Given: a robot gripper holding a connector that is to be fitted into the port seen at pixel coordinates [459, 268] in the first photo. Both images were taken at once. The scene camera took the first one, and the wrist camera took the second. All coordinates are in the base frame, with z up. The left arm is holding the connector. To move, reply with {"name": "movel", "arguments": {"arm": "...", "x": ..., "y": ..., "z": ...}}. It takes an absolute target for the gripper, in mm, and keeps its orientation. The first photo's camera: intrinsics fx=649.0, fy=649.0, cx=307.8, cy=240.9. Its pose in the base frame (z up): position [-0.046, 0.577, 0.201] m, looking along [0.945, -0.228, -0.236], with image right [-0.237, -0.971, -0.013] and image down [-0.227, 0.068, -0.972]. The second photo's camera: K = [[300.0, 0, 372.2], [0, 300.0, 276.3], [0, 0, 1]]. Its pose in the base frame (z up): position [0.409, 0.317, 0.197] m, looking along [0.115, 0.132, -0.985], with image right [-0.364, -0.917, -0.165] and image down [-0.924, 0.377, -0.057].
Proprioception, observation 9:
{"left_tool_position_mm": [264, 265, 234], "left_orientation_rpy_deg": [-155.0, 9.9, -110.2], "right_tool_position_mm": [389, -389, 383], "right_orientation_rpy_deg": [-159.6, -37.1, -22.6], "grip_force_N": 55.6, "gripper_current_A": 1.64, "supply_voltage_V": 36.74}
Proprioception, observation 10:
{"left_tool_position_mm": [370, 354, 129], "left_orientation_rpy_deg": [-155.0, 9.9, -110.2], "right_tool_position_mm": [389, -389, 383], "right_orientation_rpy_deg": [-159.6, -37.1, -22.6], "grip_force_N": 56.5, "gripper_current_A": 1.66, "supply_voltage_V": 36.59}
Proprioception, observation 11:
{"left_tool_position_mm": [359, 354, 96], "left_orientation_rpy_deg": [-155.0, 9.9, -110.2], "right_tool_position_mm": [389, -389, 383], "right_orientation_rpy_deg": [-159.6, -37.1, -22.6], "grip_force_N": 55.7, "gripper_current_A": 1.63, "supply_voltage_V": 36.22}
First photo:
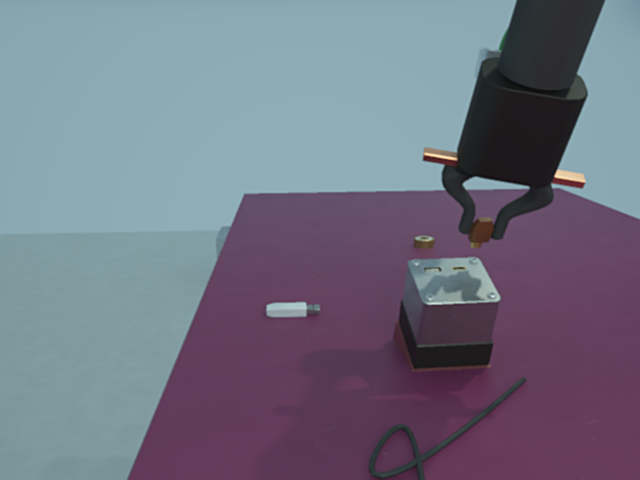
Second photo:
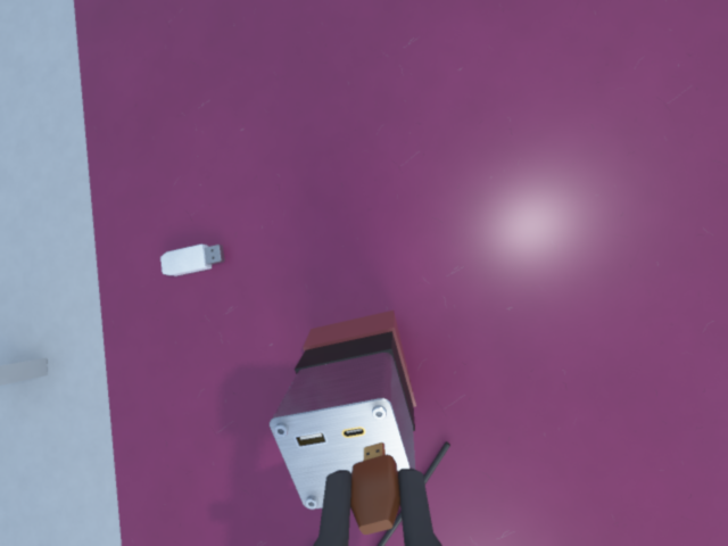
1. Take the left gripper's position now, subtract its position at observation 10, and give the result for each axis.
[-11, 0, -33]

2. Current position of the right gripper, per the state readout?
[389, -389, 383]
